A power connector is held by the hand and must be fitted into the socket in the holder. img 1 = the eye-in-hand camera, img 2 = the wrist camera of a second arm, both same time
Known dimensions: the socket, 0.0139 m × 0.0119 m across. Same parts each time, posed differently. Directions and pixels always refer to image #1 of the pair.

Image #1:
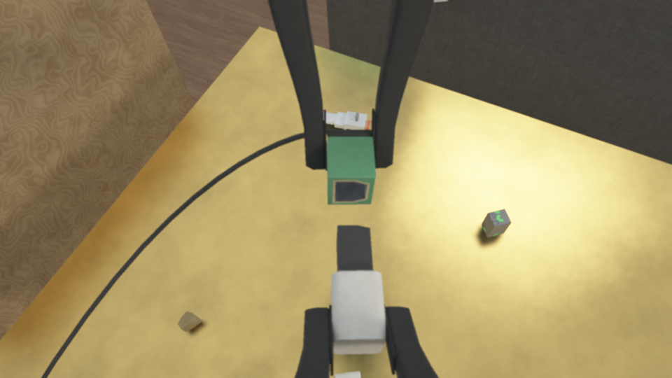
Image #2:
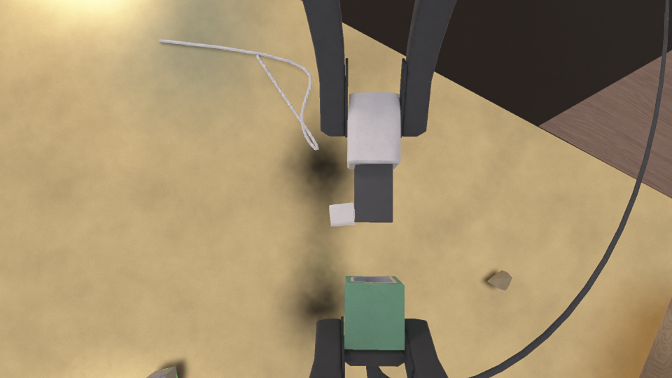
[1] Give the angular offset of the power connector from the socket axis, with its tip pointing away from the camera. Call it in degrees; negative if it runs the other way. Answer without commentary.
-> 0.0
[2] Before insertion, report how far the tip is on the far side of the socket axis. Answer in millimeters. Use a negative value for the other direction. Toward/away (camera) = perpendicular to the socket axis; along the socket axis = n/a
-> 0.0
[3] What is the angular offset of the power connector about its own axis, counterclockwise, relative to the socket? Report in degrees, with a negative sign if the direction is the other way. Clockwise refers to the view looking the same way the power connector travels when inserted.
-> 0.0

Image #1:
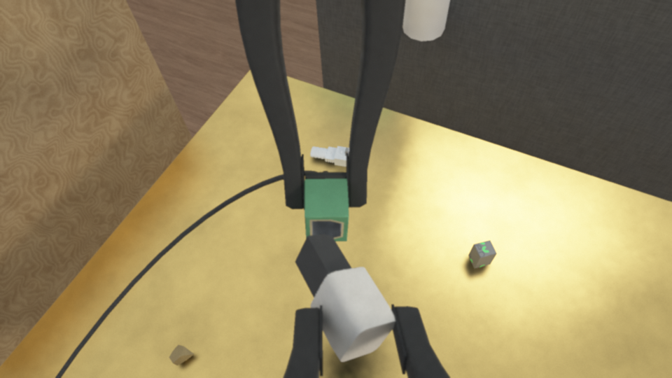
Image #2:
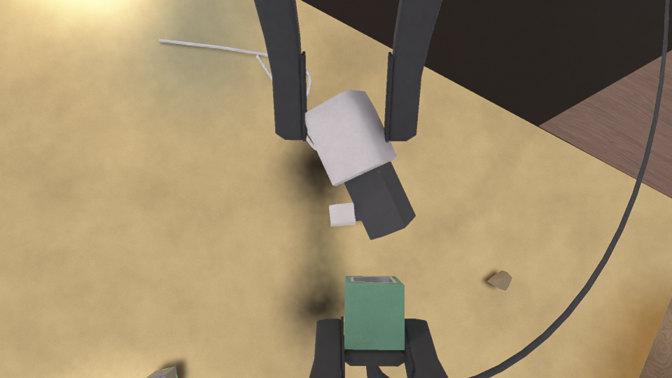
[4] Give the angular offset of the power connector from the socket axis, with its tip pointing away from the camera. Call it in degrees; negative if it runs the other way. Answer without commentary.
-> 4.7
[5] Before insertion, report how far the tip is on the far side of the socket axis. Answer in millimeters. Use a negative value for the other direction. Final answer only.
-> -14.6
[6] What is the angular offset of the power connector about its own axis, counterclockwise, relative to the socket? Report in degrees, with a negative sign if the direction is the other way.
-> -24.1

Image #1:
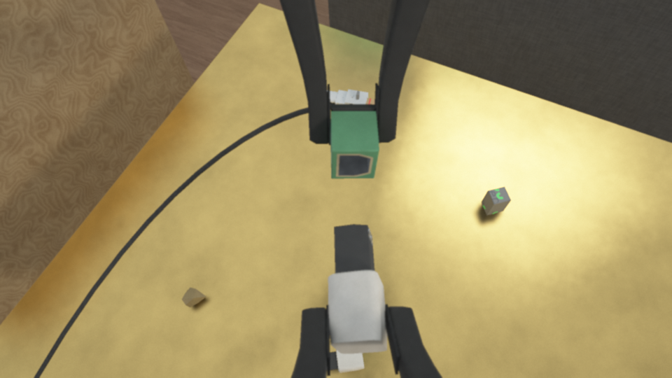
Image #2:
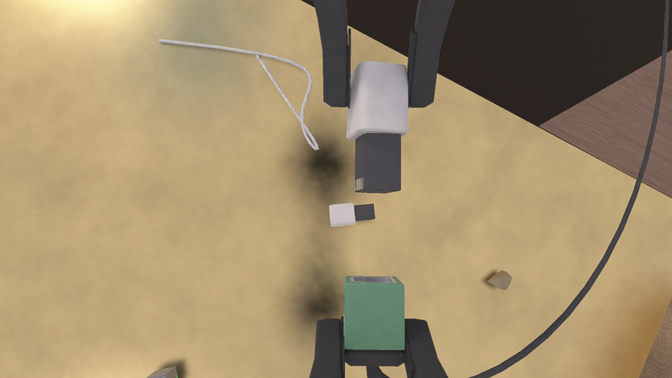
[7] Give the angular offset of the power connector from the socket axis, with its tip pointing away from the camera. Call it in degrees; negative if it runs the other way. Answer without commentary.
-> 0.0
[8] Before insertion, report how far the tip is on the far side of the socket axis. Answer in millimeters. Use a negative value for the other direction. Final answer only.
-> 1.0
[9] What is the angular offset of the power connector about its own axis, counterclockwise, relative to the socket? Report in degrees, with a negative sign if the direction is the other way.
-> 14.7

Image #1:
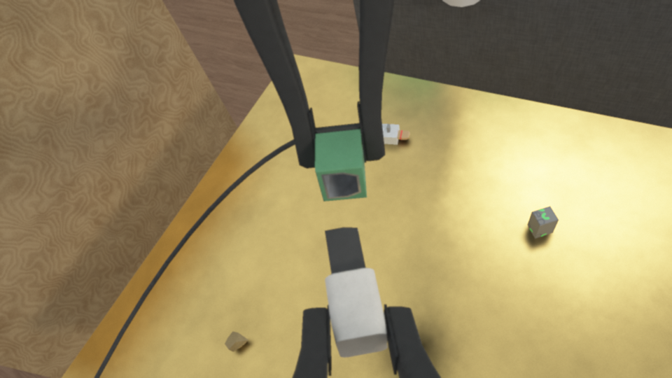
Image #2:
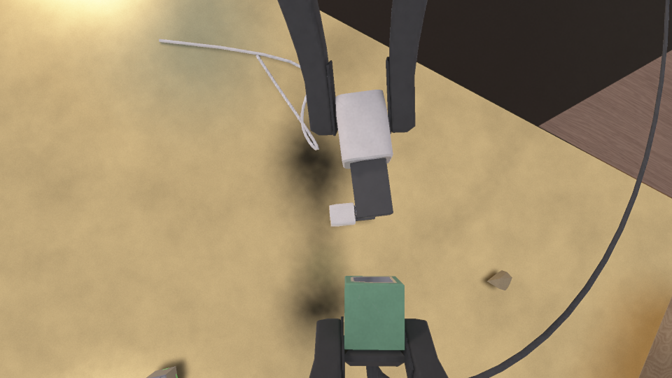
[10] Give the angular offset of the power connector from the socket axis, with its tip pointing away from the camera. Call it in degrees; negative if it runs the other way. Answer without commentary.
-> -0.2
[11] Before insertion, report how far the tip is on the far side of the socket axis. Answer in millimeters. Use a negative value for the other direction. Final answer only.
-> 4.4
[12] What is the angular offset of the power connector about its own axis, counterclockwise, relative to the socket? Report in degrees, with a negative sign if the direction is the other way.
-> -1.5

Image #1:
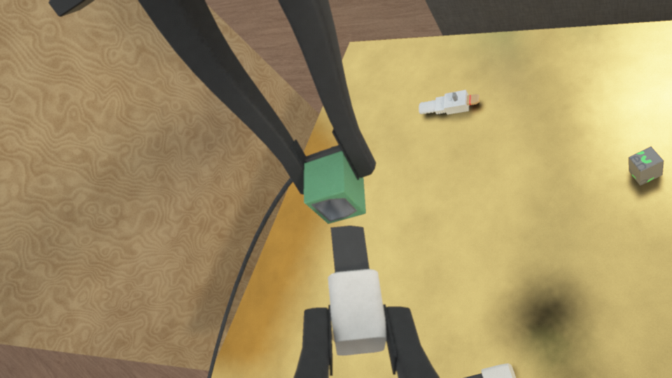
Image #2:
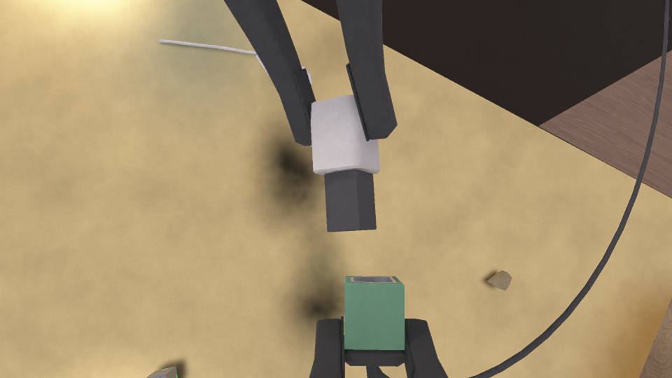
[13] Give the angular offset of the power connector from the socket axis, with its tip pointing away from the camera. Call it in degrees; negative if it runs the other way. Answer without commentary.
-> 0.5
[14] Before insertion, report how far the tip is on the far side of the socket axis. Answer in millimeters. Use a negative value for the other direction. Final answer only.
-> -7.5
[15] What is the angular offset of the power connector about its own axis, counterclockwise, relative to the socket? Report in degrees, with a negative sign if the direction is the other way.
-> -25.0
